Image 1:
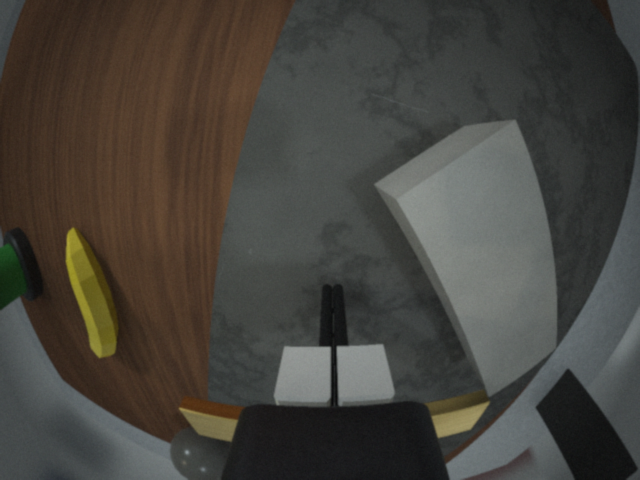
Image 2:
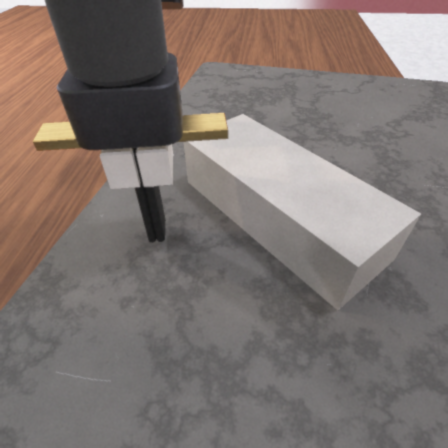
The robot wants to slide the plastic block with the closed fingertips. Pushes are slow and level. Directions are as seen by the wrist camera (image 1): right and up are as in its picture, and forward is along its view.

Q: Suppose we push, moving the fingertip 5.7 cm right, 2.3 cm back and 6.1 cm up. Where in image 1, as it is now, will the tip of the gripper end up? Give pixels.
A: (453, 180)

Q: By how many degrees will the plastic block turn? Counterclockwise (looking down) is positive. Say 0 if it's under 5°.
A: -25

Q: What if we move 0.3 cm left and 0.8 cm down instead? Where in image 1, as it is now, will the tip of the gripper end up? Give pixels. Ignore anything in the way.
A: (327, 315)

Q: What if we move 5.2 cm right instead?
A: (424, 297)
